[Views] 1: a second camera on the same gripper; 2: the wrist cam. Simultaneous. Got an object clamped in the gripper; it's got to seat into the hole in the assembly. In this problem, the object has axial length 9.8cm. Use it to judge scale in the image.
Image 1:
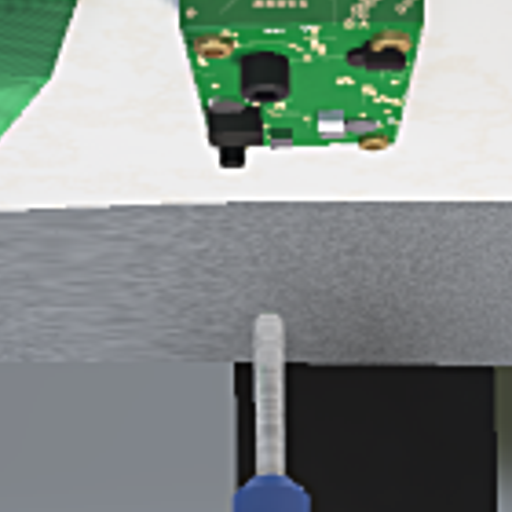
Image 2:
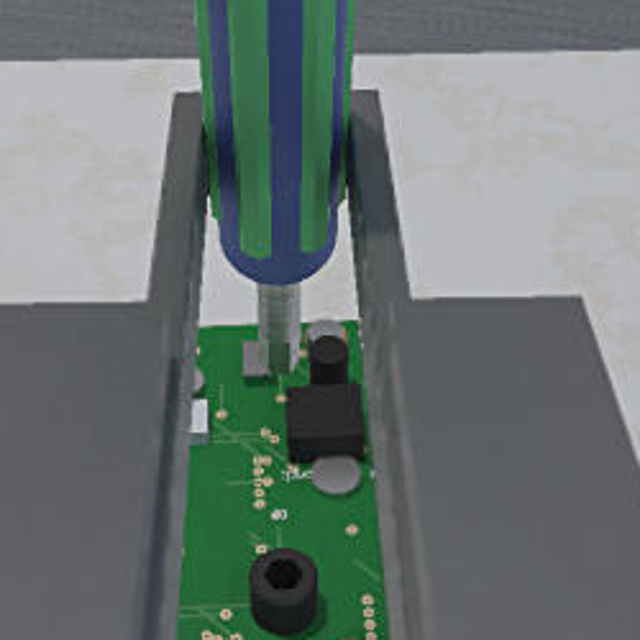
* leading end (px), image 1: (268, 318)
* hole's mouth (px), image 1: (265, 95)
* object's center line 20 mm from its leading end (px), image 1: (269, 423)
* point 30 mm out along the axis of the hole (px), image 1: (267, 255)
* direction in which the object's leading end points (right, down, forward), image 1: [-0.01, -0.94, 0.35]
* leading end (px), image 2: (279, 359)
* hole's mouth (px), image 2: (283, 574)
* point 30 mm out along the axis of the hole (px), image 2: (280, 422)
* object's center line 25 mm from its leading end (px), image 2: (278, 266)
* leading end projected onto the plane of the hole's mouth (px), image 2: (283, 573)
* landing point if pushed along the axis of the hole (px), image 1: (265, 95)
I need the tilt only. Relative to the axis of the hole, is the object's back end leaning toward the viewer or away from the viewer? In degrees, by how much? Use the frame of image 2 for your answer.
19.2 deg toward
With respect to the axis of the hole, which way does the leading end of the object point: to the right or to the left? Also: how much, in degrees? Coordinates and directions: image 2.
0.1 deg left
